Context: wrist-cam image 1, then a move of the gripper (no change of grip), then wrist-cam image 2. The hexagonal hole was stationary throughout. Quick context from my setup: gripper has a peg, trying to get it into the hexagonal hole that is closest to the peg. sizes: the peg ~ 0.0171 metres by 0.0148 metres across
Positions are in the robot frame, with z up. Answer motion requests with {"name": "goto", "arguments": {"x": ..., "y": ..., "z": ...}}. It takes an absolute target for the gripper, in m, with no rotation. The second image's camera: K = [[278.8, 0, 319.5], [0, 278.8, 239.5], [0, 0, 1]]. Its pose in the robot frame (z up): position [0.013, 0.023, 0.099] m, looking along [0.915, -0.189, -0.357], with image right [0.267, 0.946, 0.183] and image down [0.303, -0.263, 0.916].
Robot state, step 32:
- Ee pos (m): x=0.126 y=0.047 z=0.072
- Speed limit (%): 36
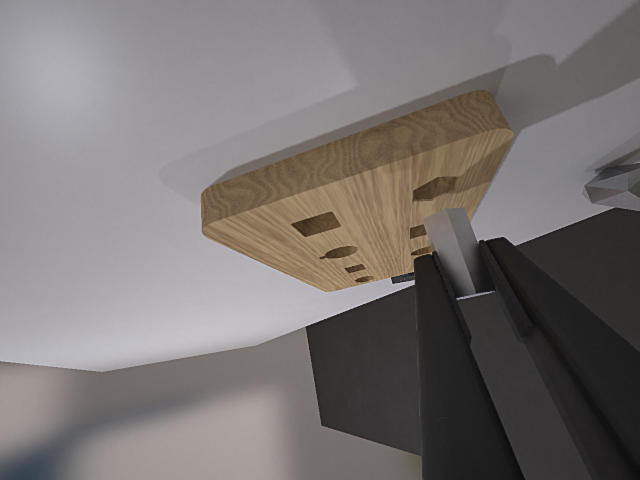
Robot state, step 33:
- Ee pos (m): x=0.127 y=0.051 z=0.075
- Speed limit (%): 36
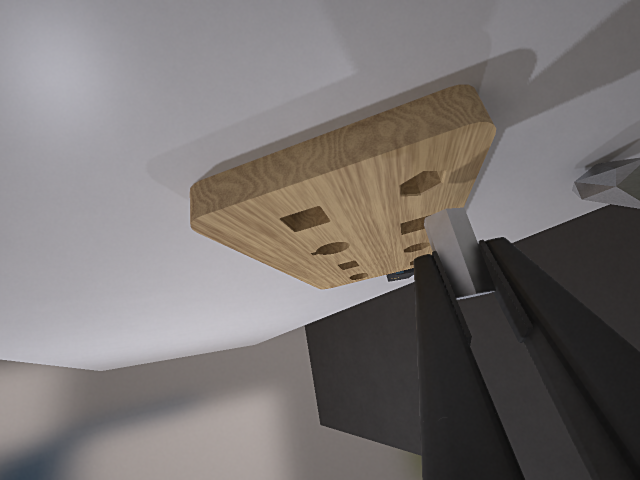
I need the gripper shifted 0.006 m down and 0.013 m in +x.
{"name": "goto", "arguments": {"x": 0.140, "y": 0.051, "z": 0.069}}
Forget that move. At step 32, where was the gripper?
x=0.126 y=0.047 z=0.072
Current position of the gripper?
x=0.127 y=0.051 z=0.075
